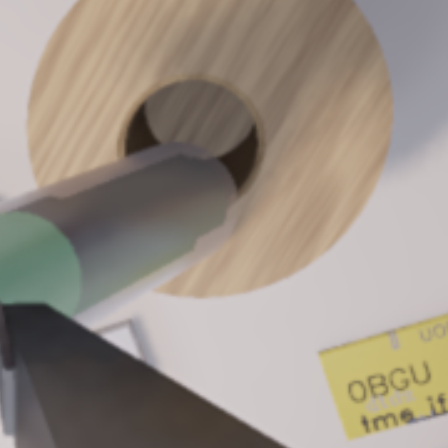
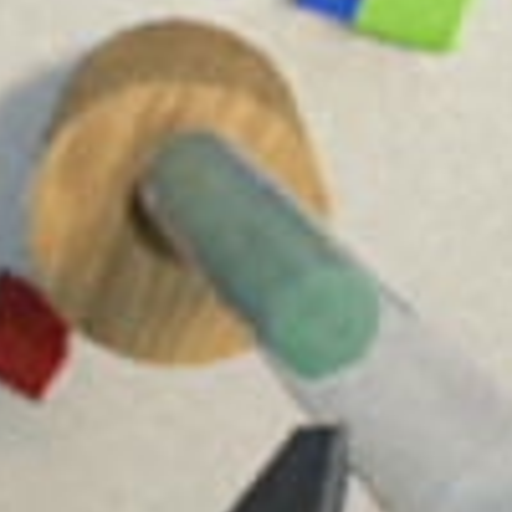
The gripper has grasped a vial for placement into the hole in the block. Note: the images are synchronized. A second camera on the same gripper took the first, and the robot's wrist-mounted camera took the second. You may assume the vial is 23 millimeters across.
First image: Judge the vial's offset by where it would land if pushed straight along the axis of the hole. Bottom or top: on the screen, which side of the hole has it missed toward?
bottom
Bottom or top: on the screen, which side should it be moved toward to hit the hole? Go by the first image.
top
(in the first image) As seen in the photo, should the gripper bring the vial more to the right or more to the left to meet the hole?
It should bring it more to the right.
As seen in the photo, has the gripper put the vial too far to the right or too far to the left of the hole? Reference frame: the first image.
It has put it too far to the left.
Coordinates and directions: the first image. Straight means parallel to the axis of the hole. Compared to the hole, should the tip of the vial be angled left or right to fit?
Left.
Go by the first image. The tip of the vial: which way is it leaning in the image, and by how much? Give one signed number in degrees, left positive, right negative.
-16°
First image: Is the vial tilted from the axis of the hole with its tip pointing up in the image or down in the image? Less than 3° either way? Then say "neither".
neither
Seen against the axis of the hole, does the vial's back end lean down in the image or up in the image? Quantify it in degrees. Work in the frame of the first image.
up, 1°
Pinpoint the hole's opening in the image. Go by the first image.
[190, 147]
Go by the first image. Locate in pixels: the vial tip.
[179, 203]
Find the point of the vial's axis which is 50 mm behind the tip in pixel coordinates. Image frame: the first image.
[73, 252]
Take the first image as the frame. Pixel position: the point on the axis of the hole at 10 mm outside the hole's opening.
[187, 156]
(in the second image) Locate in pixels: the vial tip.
[190, 173]
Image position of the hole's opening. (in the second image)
[186, 213]
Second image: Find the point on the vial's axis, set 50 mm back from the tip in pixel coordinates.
[278, 272]
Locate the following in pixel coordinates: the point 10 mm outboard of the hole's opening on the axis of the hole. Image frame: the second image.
[187, 231]
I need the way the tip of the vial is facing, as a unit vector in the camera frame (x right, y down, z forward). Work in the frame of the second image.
[-0.49, -0.32, 0.81]
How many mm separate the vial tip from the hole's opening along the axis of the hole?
Unclear at this size: roughly 0 to 15 mm. A closer look would settle it.
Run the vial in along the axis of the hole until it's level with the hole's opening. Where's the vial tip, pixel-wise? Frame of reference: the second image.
[190, 168]
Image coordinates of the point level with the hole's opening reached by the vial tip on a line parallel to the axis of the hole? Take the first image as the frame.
[179, 200]
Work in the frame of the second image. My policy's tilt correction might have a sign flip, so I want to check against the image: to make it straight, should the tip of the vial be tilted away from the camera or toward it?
The tip should be tilted away from the camera.
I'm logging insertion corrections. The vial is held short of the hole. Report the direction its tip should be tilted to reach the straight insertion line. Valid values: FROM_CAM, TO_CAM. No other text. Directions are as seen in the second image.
FROM_CAM
